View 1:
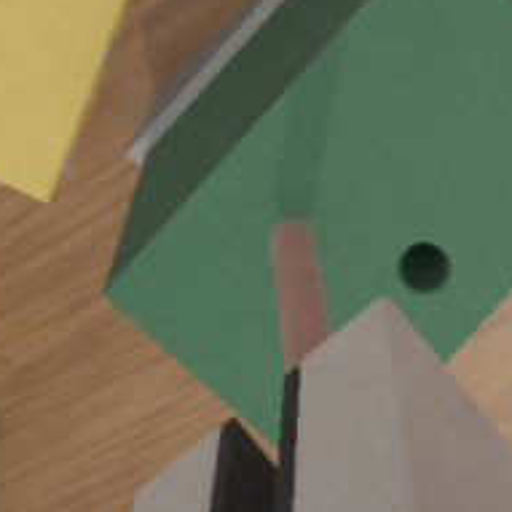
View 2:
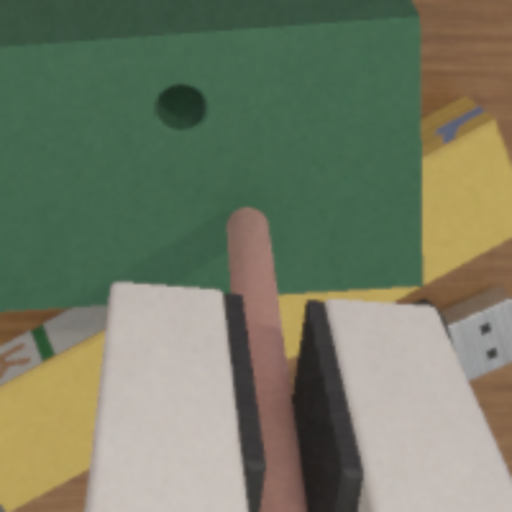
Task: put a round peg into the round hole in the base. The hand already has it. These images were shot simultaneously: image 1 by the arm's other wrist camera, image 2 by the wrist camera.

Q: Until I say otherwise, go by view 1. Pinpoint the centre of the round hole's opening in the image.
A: [423, 268]
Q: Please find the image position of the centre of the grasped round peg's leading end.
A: [291, 239]
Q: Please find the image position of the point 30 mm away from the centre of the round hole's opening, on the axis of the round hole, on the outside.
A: [440, 423]
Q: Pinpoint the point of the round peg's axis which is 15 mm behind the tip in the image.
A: [302, 316]
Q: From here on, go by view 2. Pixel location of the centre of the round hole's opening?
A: [180, 109]
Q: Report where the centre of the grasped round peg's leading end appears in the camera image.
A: [247, 227]
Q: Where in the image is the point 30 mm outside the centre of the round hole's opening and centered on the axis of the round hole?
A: [192, 243]
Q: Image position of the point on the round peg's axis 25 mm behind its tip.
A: [257, 324]
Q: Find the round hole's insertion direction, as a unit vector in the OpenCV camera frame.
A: [0.05, -0.36, 0.93]
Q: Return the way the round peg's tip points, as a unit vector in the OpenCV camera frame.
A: [0.09, -0.24, 0.97]
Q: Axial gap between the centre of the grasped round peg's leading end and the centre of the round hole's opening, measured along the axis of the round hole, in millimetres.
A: 2.7 mm
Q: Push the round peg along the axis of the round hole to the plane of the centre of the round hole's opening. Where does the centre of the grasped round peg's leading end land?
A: [245, 215]
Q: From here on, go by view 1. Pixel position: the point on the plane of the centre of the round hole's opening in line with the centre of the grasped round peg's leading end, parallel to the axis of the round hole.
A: [291, 228]
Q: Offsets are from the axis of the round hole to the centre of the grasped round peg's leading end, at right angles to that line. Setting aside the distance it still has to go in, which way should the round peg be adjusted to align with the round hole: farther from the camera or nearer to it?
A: Farther
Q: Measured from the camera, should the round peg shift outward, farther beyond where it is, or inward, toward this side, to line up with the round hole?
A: Outward
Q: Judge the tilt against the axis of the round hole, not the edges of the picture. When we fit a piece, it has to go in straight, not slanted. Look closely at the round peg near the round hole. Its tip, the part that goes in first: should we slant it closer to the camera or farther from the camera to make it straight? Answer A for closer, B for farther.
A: B
